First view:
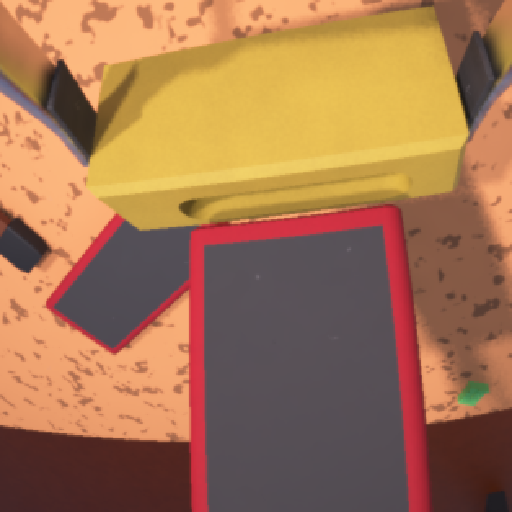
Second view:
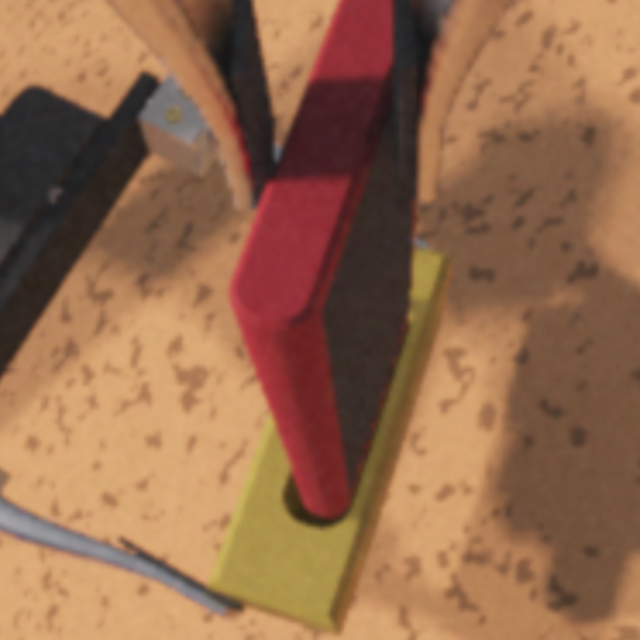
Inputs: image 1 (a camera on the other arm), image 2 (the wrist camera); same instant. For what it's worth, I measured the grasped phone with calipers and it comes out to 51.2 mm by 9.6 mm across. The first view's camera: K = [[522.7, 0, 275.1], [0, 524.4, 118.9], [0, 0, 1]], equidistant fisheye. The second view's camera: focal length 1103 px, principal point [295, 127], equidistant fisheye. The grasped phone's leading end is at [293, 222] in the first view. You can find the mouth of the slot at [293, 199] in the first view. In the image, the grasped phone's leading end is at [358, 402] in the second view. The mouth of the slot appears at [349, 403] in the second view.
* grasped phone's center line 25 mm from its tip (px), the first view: [299, 326]
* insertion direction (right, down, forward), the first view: [-0.04, -0.85, 0.52]
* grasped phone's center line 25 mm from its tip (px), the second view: [356, 367]
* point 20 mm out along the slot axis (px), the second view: [346, 376]
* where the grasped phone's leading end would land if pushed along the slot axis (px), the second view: [359, 408]
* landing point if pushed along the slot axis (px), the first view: [292, 203]

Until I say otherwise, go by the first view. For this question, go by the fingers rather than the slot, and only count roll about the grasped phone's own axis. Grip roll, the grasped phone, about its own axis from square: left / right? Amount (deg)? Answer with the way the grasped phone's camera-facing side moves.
19.7° right

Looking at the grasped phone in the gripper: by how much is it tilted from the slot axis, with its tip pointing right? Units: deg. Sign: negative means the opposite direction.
0.1

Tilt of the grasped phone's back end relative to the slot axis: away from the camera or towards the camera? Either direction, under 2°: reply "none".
none

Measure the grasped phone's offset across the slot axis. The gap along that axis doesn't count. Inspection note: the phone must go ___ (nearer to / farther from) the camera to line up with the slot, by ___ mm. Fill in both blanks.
Nearer to, 2.5 mm

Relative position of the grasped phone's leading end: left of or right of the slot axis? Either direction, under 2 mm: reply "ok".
ok

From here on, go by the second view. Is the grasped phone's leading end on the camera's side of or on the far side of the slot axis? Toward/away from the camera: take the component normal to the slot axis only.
camera's side

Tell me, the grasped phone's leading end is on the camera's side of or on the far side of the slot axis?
camera's side
